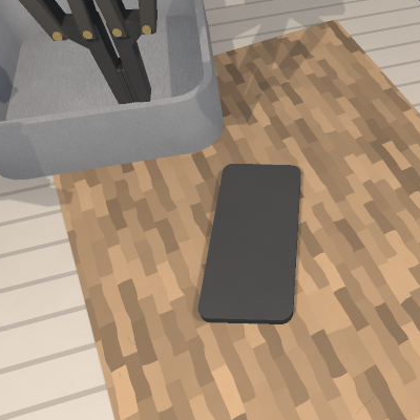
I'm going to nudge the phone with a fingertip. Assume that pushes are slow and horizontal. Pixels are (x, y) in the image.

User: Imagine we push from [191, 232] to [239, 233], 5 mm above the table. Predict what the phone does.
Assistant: It slides along with almost no turn.

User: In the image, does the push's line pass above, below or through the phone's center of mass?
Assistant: Through it

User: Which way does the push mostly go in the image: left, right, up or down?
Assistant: right
